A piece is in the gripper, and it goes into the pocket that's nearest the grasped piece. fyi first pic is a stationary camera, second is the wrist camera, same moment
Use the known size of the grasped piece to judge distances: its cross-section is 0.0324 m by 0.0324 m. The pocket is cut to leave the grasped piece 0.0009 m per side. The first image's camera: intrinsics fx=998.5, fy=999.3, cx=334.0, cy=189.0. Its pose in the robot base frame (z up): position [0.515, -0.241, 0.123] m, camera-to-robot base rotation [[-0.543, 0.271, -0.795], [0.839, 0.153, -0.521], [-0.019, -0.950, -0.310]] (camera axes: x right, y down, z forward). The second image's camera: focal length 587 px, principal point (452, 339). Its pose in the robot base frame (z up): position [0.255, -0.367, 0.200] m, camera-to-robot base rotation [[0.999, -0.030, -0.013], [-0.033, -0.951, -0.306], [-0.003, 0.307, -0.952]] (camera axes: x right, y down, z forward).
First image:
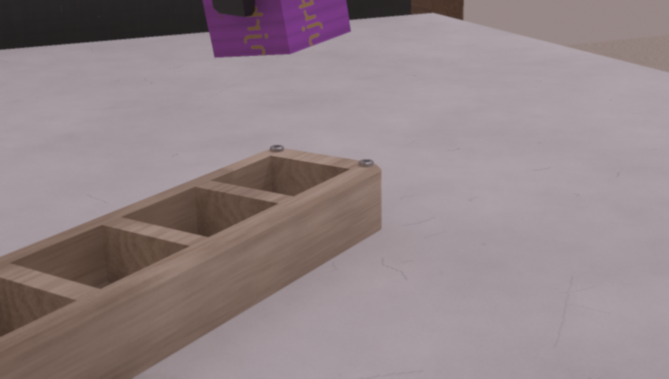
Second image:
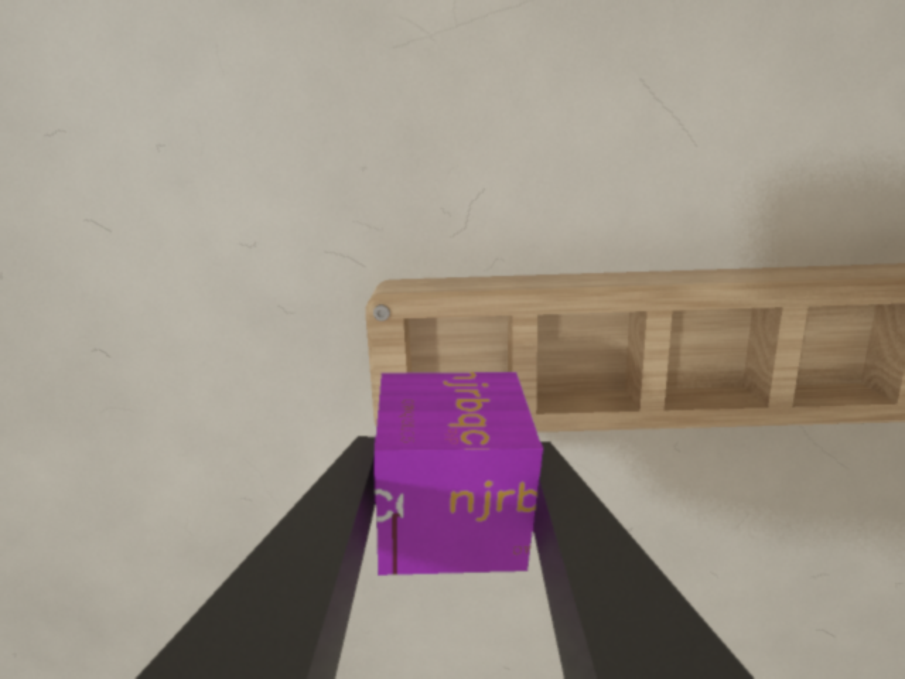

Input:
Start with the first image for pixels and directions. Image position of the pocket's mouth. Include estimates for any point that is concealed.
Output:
(281, 174)
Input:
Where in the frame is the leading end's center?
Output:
(283, 44)
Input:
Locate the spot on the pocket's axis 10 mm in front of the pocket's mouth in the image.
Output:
(280, 146)
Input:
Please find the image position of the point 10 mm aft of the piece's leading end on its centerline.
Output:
(277, 14)
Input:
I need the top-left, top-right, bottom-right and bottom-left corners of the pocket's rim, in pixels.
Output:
(210, 180), (270, 155), (350, 169), (293, 196)
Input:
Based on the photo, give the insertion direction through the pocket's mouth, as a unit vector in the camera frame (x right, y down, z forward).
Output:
[0.02, 0.95, 0.31]
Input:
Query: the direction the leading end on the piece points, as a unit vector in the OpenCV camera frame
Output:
[0.17, 0.94, 0.29]
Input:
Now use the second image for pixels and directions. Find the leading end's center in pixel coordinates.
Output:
(447, 429)
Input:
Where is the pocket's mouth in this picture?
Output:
(459, 368)
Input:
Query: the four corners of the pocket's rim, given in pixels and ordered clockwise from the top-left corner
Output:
(403, 318), (512, 315), (512, 415), (409, 417)
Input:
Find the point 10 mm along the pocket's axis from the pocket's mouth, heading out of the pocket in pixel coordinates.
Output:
(459, 379)
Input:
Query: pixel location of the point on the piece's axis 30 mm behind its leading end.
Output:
(456, 512)
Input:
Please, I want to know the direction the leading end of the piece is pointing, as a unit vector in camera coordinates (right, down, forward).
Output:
[-0.07, -0.43, 0.90]
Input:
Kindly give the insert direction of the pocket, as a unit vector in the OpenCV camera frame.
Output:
[0.00, -0.31, 0.95]
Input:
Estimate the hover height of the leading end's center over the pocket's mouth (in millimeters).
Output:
44 mm
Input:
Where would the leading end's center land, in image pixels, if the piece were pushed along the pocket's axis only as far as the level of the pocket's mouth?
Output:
(448, 367)
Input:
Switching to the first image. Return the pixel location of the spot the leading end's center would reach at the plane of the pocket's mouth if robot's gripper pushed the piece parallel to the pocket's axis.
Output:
(287, 172)
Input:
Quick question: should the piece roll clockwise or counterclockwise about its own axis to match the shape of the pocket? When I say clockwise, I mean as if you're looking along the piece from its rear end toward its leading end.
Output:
Counterclockwise
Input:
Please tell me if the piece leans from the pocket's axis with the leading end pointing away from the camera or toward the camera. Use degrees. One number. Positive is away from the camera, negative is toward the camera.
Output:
-1
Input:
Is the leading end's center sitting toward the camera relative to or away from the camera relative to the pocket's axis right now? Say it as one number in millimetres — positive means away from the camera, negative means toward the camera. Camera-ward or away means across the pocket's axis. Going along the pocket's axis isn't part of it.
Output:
3
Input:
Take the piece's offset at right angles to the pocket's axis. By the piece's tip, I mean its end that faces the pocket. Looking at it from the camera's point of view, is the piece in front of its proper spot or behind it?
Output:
behind
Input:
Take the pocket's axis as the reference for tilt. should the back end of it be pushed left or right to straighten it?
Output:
right
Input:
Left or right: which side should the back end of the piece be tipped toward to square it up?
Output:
Right
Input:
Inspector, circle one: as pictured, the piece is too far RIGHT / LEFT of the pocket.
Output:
Right
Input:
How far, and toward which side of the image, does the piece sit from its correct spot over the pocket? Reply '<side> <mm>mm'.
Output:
right 2mm
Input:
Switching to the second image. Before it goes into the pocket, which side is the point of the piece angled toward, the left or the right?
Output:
It's angled toward the left.
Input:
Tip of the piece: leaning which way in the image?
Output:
Left
